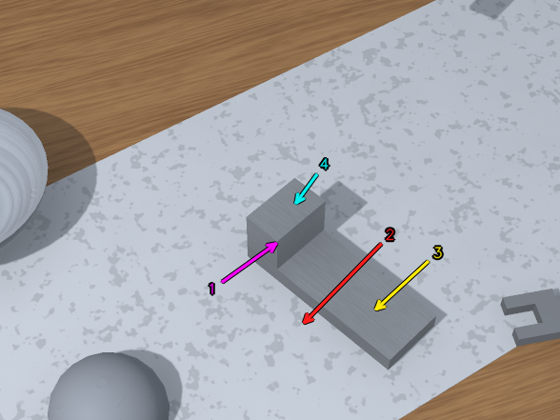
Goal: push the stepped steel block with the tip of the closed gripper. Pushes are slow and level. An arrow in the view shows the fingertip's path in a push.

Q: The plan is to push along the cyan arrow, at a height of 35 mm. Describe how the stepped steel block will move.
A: It slides, and turns counterclockwise by about 10° (seen from above).
